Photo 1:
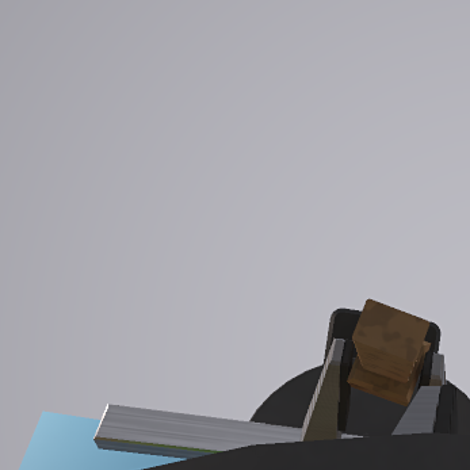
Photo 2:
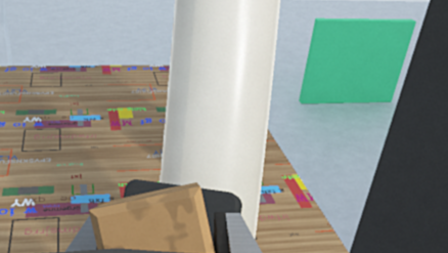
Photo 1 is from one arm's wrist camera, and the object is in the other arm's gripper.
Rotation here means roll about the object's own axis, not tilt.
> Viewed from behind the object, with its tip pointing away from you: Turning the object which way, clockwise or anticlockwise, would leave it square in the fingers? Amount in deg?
clockwise, 12 degrees
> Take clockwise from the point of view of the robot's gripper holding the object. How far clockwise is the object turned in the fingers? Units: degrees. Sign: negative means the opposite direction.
-12
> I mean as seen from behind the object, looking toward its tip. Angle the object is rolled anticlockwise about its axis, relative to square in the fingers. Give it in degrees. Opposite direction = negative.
12
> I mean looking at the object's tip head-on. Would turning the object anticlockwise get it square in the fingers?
yes
